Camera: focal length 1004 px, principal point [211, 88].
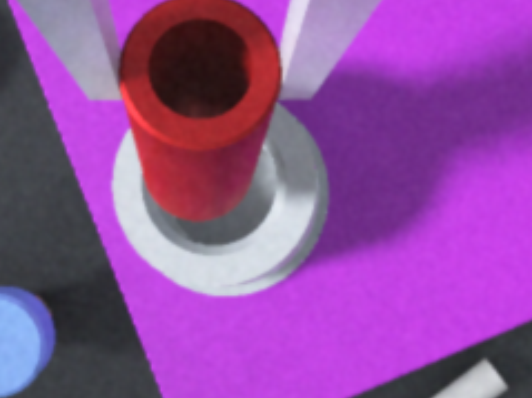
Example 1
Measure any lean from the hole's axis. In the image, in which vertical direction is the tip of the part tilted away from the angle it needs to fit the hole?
Down
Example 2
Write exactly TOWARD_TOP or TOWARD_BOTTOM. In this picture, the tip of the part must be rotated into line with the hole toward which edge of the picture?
TOWARD_TOP
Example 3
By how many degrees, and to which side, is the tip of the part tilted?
8° to the left
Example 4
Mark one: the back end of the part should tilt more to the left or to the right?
left
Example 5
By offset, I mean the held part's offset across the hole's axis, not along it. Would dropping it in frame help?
Yes
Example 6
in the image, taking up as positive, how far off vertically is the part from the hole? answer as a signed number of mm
+1.6 mm
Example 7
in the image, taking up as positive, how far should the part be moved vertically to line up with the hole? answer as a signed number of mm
-1.6 mm
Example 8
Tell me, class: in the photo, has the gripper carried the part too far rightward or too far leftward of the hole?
It has carried it too far leftward.
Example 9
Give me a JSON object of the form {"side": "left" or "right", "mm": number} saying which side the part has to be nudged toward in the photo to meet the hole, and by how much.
{"side": "right", "mm": 1.0}
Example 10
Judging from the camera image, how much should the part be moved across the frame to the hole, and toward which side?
1.0 mm toward the right
